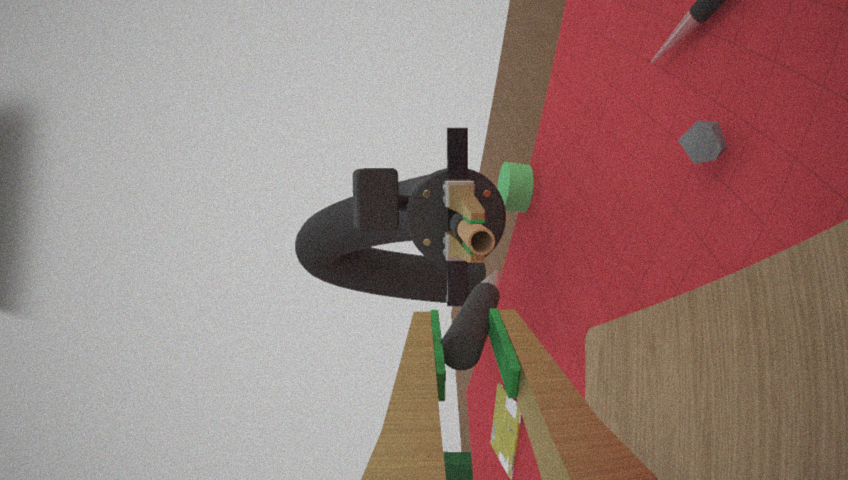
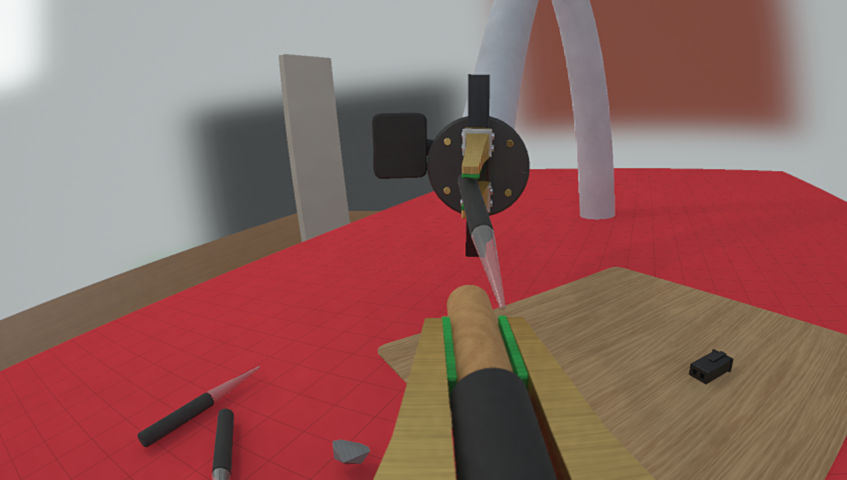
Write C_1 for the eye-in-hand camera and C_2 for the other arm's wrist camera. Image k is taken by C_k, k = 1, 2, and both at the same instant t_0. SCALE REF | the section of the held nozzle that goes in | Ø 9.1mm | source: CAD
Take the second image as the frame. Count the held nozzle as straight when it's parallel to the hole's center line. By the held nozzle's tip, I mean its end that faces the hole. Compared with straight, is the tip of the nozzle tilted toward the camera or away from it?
The tip is tilted 15° away from the camera.
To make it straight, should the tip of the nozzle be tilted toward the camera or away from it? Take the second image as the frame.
The tip should be tilted 15° toward the camera.
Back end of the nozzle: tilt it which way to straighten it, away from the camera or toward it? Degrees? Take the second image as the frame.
Away from the camera, 15°
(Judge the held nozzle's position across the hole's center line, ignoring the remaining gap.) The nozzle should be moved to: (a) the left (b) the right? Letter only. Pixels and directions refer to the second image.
a
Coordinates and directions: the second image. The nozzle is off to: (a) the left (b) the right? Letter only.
b
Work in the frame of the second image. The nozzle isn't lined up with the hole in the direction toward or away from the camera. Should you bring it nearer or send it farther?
Nearer
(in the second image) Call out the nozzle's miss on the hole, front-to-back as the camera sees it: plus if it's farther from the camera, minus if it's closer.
+9 mm
